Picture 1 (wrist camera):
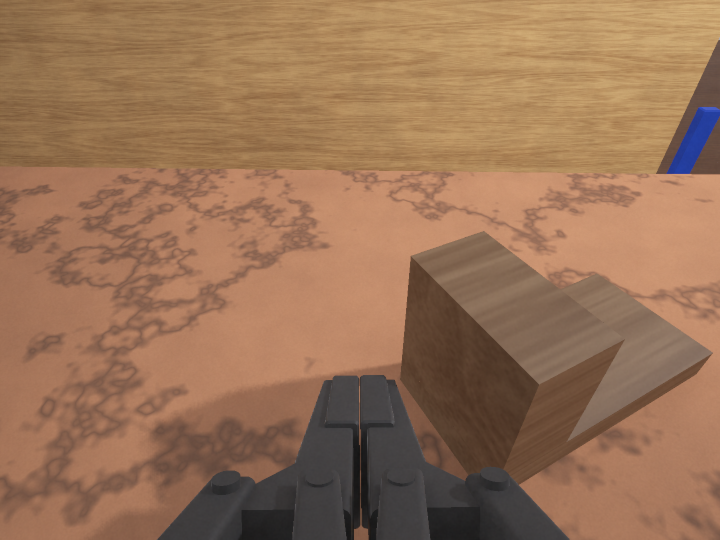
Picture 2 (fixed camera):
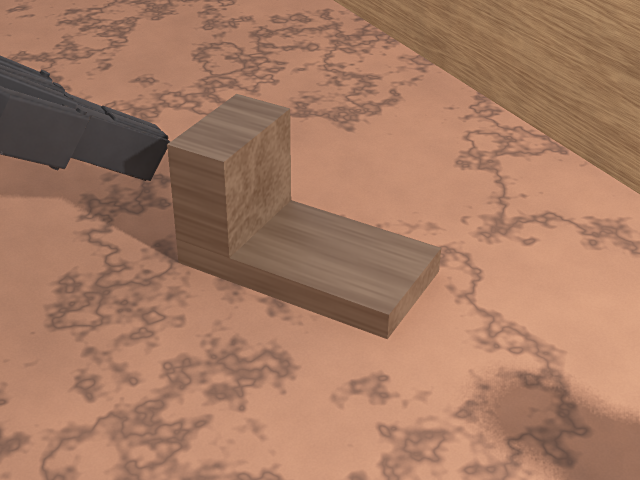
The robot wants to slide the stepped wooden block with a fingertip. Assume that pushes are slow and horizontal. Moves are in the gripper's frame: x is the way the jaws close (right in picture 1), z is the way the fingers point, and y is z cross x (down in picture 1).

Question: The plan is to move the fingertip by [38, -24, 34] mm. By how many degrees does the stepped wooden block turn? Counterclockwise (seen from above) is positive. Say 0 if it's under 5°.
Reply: -16

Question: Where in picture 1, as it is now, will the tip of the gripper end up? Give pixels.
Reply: [463, 313]

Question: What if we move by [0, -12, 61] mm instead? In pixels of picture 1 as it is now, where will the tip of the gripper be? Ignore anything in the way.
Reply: [358, 329]

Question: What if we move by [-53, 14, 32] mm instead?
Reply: [214, 419]

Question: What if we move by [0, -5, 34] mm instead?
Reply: [359, 364]

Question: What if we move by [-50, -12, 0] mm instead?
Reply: [186, 377]

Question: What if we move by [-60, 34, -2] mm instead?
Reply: [157, 532]

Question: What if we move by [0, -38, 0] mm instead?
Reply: [358, 289]
